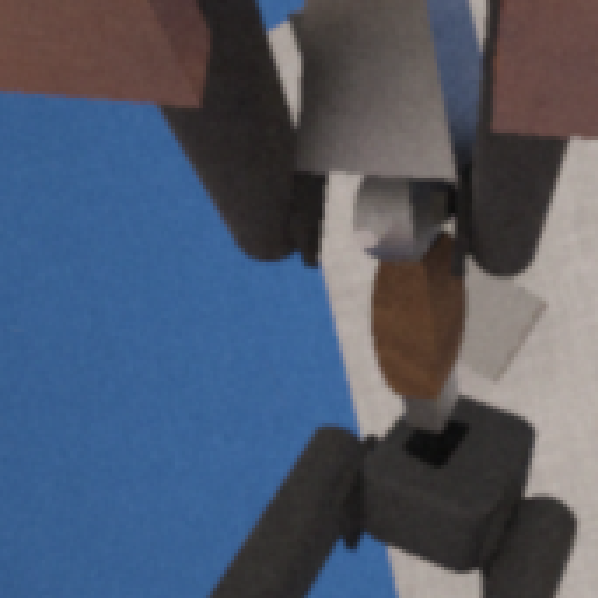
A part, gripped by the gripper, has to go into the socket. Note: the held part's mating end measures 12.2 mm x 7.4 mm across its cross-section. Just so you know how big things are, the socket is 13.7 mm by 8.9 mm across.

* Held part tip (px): (431,411)
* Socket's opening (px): (435,439)
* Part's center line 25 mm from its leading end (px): (419,291)
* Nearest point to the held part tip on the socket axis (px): (436,425)
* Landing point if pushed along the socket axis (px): (430,424)

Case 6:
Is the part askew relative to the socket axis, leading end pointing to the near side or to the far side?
Near side

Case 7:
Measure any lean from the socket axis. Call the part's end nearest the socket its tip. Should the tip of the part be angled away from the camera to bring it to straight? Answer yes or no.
yes

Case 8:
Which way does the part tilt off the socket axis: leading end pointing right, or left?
Right

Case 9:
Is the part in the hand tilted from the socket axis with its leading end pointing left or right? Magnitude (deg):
8° right

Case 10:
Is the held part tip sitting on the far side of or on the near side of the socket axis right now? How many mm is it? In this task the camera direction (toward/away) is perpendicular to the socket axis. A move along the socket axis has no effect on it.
3.8 mm to the far side

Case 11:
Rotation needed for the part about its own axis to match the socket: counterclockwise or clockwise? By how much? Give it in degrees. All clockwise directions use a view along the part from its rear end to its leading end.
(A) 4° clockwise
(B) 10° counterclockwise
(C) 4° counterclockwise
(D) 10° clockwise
D
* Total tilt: 9°
